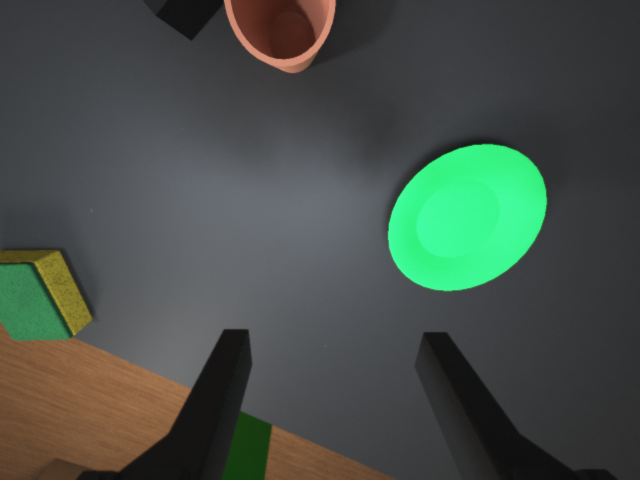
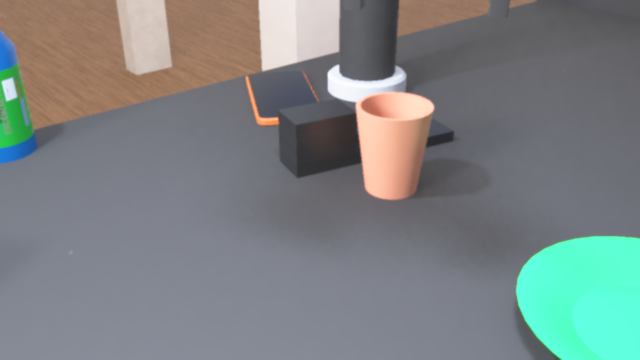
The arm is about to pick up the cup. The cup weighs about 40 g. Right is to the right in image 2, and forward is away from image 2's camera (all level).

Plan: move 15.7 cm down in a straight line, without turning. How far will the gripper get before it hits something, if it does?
All the way
